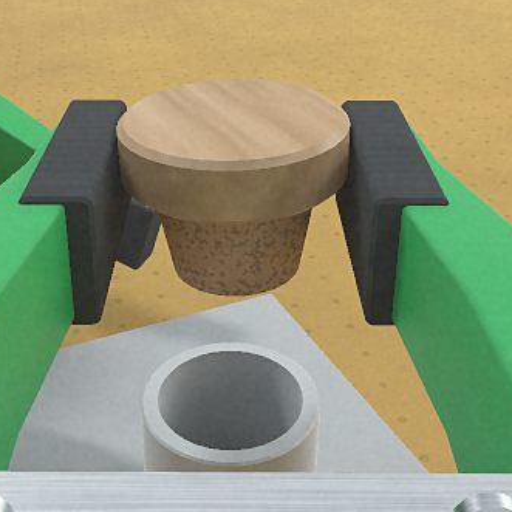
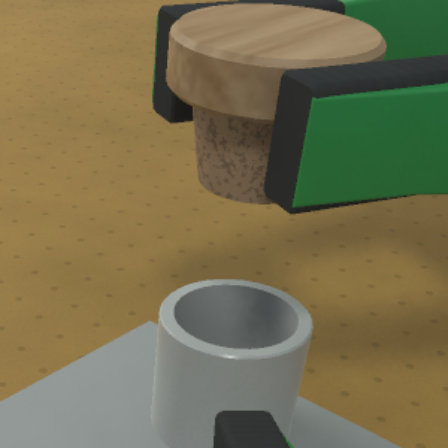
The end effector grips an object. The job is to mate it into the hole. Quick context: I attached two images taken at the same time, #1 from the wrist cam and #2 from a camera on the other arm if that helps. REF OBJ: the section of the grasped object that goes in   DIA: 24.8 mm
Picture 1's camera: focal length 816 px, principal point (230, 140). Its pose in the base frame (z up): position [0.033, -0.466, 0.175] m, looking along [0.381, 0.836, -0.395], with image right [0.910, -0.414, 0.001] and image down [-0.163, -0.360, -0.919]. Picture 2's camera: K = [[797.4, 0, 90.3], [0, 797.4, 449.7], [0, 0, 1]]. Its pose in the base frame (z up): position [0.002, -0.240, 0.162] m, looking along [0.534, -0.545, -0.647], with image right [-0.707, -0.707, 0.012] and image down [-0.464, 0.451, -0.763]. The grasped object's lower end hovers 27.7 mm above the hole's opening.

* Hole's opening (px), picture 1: (230, 396)
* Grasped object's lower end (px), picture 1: (236, 260)
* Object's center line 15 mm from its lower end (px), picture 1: (234, 176)
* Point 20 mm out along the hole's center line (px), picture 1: (230, 300)
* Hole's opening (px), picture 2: (235, 315)
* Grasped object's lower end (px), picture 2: (253, 180)
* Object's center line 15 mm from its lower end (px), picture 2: (267, 94)
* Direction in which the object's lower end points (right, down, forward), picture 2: [-0.02, 0.74, 0.67]
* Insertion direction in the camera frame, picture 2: [-0.01, 0.76, 0.65]
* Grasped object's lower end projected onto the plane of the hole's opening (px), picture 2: (233, 312)
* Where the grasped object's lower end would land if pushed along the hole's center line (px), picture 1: (236, 397)
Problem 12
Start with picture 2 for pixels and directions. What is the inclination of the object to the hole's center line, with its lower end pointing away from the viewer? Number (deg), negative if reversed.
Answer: 1
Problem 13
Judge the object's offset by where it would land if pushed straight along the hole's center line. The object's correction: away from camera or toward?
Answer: Toward the camera.
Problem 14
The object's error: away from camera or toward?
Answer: Away from the camera.
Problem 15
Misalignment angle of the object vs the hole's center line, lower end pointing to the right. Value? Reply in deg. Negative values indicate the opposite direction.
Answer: -1
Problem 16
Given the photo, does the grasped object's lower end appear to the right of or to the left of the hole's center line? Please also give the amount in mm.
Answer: 0 mm
